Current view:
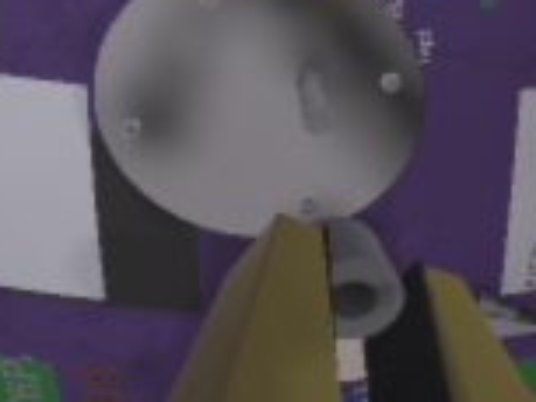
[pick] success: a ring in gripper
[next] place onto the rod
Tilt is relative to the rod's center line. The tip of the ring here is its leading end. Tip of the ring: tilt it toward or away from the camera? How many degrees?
Toward, 7°
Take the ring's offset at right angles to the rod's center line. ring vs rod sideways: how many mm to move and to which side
2 mm, right
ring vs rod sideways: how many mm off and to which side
2 mm, left
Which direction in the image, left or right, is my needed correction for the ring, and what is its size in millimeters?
Right, 2 mm
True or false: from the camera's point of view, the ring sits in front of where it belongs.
False
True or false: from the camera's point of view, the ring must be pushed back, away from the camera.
False
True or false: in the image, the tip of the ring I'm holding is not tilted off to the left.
False
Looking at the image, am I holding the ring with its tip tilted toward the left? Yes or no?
Yes
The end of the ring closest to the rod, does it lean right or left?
It leans left.
